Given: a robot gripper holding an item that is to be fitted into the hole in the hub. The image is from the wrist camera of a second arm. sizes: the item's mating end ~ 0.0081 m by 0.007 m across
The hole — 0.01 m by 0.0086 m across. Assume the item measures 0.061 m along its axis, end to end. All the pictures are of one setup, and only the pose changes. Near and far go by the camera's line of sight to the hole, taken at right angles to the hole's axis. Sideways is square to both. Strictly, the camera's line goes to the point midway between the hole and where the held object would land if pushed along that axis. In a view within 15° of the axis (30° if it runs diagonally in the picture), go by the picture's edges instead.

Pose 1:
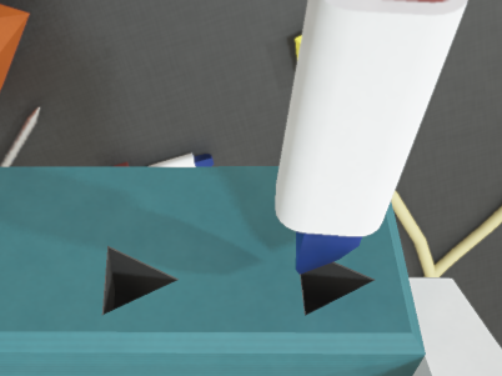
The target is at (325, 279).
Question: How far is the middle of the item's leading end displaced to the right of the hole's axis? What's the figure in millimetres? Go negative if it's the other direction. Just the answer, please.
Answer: -2.1
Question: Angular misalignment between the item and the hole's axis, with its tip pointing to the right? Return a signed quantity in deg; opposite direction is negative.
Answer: 0
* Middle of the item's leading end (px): (312, 257)
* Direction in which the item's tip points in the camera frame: [0.01, 0.55, 0.83]

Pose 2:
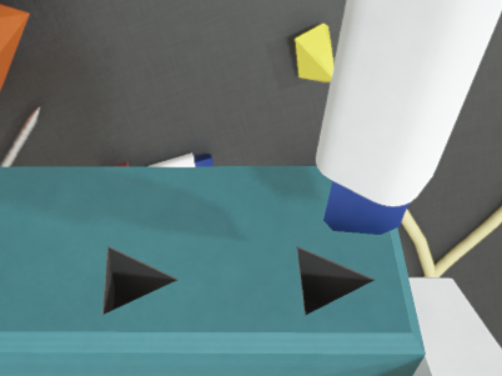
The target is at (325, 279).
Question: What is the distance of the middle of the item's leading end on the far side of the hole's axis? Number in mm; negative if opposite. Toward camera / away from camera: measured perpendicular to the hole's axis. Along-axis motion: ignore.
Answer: 3.2
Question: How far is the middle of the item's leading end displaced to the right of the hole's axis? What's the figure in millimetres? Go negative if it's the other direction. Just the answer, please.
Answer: 1.4
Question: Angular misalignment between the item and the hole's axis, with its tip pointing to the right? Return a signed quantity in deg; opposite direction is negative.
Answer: 1
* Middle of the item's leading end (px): (356, 222)
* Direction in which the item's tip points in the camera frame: [0.05, 0.52, 0.85]

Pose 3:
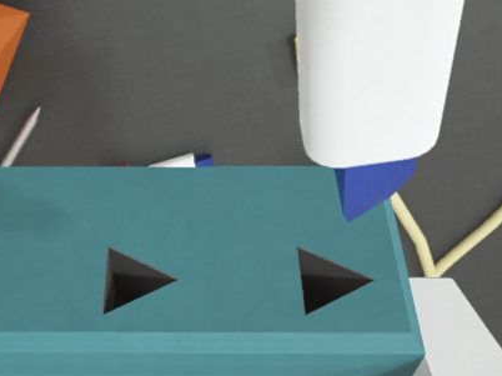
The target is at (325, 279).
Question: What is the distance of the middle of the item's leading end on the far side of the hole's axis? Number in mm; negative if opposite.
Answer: -2.5
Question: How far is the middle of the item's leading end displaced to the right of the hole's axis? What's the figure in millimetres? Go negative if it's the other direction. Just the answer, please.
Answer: 1.0
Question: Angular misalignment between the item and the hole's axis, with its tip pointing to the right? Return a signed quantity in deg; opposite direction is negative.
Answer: 9
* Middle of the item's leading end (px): (360, 199)
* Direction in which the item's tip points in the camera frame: [0.19, 0.54, 0.82]

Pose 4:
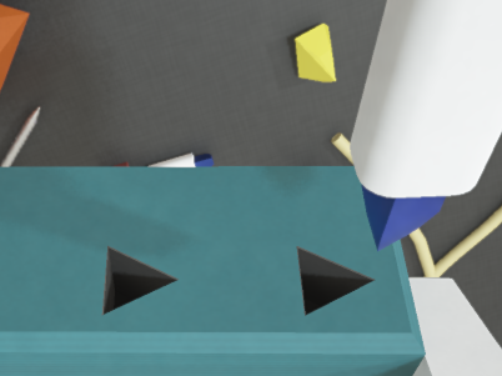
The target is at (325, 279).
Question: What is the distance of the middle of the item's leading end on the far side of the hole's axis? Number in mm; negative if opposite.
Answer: -0.7
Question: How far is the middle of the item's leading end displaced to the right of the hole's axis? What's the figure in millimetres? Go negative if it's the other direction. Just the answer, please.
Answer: 4.5
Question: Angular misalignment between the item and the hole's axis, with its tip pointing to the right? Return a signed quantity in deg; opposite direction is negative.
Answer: 1
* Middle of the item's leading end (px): (386, 231)
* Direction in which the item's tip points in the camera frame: [0.02, 0.59, 0.81]

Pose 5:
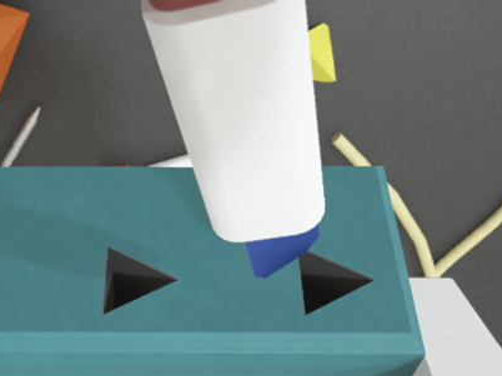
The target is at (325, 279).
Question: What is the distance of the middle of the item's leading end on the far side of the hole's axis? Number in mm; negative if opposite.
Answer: -4.3
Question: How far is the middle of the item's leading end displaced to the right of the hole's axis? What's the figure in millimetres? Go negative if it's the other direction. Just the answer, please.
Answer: -5.9
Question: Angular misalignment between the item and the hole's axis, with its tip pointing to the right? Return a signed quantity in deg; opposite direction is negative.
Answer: 12
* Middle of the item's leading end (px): (277, 256)
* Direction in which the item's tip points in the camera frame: [0.26, 0.51, 0.82]

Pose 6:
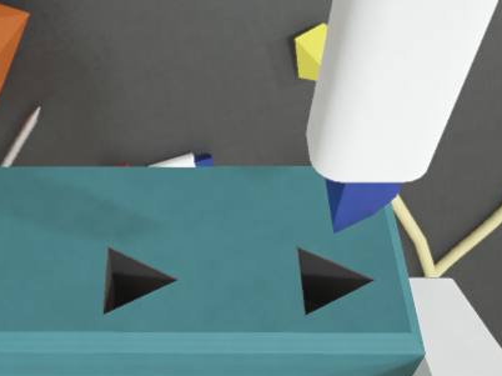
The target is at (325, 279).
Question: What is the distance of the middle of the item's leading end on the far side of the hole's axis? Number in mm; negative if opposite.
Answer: 0.0
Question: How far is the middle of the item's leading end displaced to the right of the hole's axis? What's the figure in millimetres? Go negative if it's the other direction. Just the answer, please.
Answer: 0.0
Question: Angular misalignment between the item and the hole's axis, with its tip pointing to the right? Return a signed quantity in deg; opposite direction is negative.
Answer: 0
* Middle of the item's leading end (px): (345, 214)
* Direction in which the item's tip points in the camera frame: [0.02, 0.55, 0.83]

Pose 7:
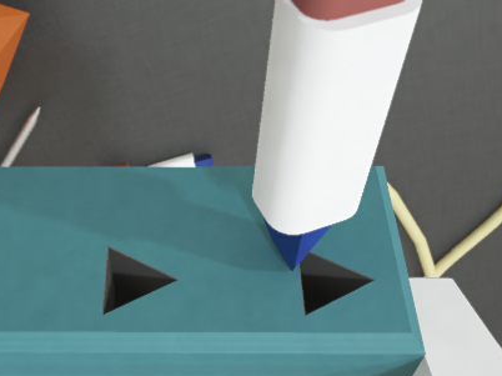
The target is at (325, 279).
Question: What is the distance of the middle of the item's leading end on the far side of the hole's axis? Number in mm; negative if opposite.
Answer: 2.7
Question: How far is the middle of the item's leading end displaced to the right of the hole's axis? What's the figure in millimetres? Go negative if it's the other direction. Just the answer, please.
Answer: -4.6
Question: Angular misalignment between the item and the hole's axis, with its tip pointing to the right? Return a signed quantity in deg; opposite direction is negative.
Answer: 0
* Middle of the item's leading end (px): (293, 252)
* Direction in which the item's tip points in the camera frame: [0.02, 0.57, 0.82]

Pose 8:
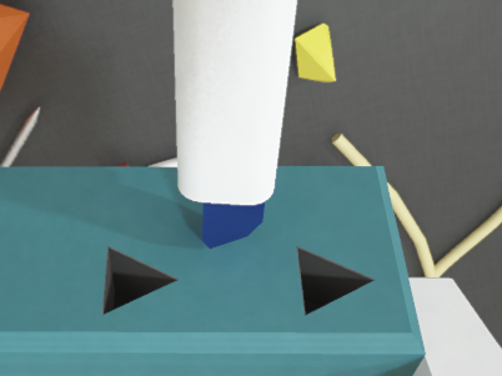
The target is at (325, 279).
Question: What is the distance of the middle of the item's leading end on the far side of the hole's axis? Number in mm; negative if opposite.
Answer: 3.9
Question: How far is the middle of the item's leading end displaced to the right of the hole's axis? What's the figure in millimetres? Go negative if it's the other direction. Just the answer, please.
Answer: -13.2
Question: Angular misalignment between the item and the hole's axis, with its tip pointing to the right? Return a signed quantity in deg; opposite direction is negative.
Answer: 2
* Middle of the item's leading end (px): (223, 234)
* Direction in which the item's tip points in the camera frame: [0.03, 0.61, 0.79]
